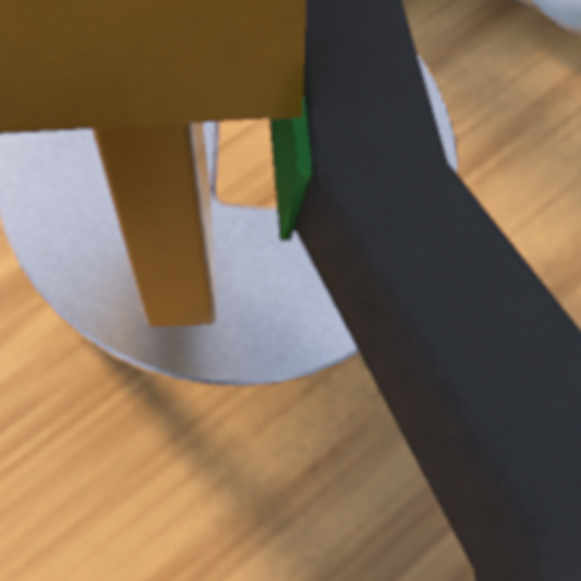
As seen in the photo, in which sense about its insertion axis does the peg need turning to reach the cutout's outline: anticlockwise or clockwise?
clockwise
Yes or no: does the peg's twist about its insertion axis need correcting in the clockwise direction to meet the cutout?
Yes
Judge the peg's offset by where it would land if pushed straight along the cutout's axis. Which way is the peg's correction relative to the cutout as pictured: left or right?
Right
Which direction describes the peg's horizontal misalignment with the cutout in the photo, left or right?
Left
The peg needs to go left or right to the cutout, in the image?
Right
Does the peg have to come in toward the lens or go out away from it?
out
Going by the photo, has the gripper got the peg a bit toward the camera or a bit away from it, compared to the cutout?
A bit toward the camera, 23.3 mm.
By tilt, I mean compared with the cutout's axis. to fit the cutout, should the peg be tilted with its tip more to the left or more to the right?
left
